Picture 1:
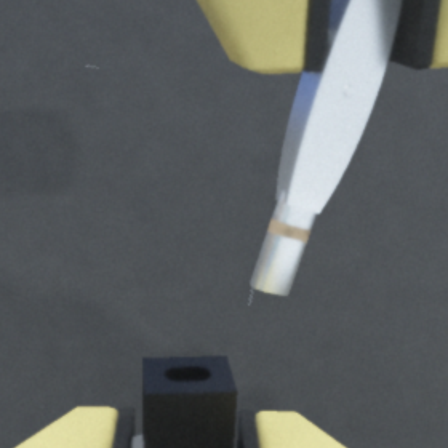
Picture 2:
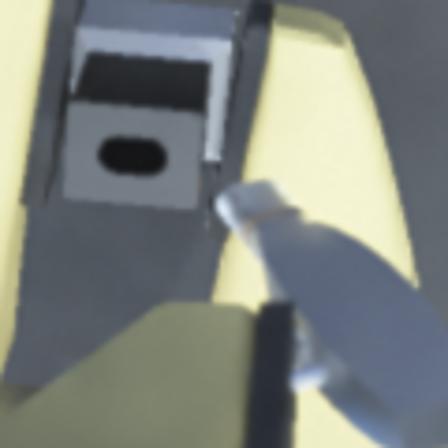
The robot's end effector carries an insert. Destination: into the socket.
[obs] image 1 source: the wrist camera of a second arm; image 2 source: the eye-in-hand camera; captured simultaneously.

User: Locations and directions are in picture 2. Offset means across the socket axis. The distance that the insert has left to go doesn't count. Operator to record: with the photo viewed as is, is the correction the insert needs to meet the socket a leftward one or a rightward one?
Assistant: Leftward
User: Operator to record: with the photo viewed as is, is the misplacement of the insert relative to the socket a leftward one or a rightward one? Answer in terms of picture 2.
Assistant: Rightward
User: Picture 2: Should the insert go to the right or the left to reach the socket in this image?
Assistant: The left
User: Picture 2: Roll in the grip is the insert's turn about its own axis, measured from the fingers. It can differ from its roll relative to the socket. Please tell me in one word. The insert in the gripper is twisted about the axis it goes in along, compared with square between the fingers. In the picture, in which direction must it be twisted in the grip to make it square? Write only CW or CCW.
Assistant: CW
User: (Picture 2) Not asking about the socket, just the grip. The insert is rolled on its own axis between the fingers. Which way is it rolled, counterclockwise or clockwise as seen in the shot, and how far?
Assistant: Counterclockwise, 8°
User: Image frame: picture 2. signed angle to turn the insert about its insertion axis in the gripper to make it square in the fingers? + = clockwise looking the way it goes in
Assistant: +8°
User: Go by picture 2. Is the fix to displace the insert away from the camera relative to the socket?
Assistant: Yes
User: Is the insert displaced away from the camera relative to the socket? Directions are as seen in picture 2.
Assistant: No
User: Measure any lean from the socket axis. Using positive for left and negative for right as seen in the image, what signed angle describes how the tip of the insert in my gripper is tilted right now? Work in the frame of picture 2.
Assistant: 16°
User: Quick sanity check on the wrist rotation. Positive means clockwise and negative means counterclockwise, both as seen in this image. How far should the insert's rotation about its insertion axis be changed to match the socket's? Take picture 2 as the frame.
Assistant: 13°
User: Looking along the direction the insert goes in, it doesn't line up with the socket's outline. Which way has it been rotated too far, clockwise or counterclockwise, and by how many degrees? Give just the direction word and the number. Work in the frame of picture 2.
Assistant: counterclockwise 13
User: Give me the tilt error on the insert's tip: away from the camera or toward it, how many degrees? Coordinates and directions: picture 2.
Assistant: Away from the camera, 10°
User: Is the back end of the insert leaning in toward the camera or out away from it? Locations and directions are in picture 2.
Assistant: toward
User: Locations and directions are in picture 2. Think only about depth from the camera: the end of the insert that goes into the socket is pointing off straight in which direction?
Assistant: Away from the camera
